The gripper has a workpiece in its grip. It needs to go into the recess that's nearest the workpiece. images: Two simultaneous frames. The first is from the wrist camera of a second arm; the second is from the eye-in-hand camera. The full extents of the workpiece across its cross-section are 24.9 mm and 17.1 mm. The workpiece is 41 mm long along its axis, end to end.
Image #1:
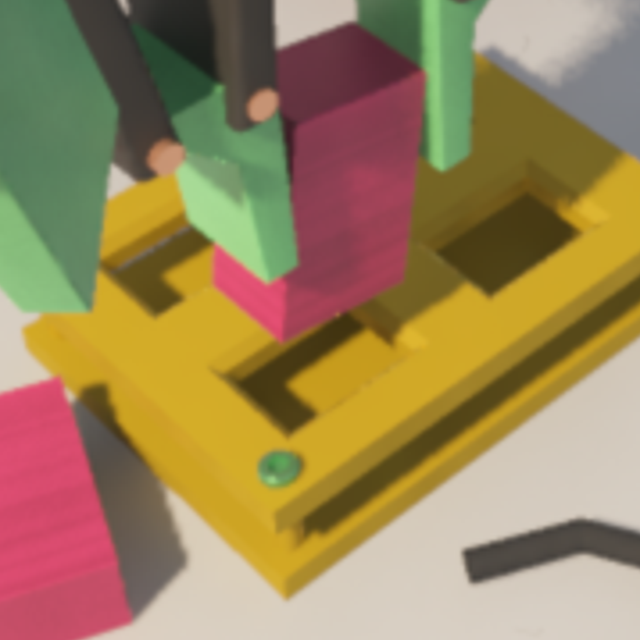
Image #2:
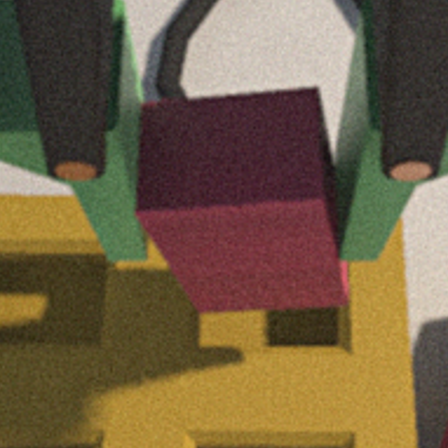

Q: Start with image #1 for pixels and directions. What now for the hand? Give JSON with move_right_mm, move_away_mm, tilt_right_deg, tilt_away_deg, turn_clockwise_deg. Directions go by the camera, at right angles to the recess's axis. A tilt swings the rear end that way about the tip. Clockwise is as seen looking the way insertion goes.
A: {"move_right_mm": 0.1, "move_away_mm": 0.1, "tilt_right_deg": -8, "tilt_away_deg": -6, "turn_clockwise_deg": 1}
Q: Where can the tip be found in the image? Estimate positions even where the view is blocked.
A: [309, 284]
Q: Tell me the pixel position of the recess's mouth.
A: [318, 353]
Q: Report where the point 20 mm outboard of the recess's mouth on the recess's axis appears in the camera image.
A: [308, 270]
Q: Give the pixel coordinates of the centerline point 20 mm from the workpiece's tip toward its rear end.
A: [316, 184]
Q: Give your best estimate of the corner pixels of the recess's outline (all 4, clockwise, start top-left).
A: [221, 365], [343, 286], [412, 342], [290, 426]
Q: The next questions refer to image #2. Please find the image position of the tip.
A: [273, 262]
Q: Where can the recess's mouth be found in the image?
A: [269, 296]
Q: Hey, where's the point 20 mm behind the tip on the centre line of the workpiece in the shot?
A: [253, 213]
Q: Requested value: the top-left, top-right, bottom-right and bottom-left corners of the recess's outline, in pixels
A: [201, 250], [338, 252], [341, 344], [198, 342]
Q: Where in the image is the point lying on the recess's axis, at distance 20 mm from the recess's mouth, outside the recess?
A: [272, 255]
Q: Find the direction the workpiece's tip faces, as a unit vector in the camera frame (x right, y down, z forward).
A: [0.17, 0.42, 0.89]
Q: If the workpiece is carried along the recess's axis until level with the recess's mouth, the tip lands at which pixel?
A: [270, 296]
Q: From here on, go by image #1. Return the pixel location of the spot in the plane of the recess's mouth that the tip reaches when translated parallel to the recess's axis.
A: [317, 354]
